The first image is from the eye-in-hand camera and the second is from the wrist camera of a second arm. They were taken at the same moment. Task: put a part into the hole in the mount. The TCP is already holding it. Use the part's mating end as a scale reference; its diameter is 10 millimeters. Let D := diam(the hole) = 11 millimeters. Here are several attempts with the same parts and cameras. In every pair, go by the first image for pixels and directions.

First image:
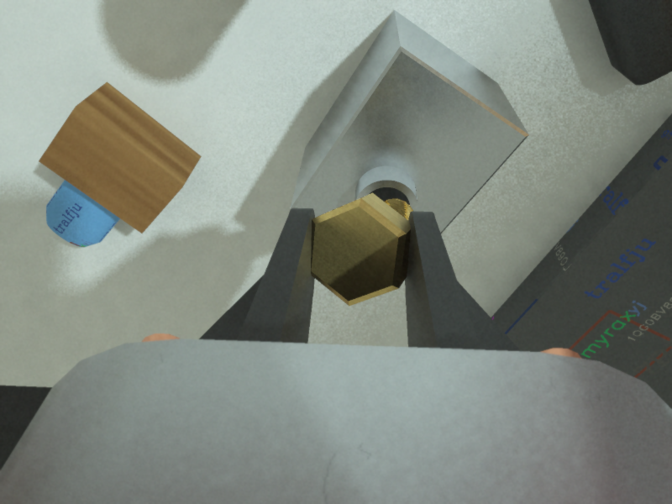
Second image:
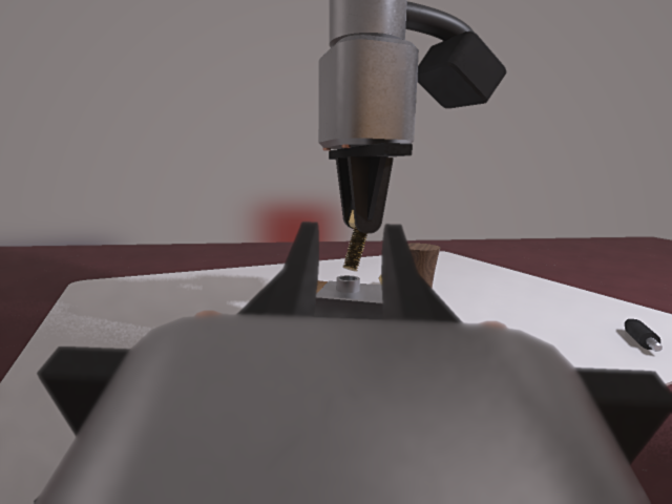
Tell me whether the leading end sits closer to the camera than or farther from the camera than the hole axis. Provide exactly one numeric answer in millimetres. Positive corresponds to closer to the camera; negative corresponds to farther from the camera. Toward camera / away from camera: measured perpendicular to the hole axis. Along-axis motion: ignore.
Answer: 0

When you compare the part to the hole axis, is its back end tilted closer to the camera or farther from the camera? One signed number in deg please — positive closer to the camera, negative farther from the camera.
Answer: 23

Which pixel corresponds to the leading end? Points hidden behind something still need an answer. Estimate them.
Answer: (394, 220)

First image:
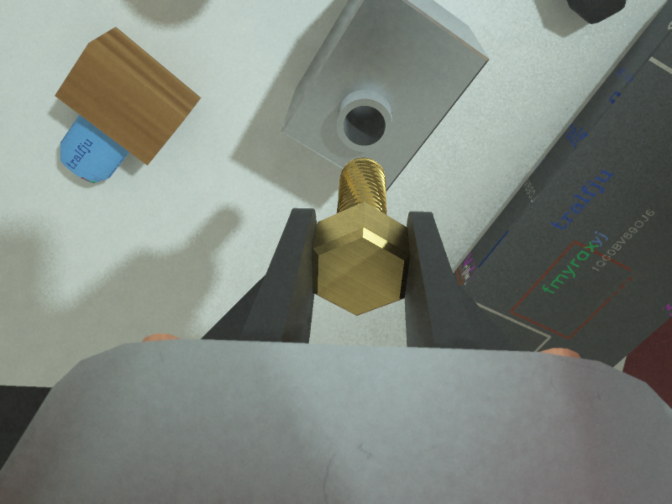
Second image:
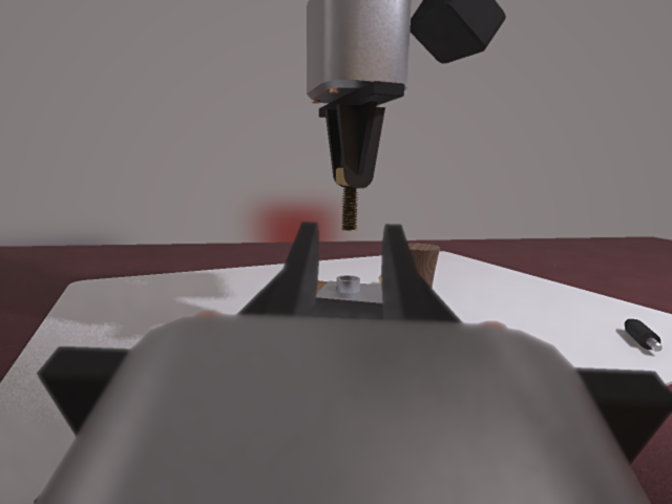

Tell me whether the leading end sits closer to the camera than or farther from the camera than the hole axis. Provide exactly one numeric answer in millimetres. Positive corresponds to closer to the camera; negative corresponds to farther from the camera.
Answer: 0

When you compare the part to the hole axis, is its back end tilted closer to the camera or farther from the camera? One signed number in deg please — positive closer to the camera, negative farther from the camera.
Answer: 0

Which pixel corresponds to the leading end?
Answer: (362, 177)
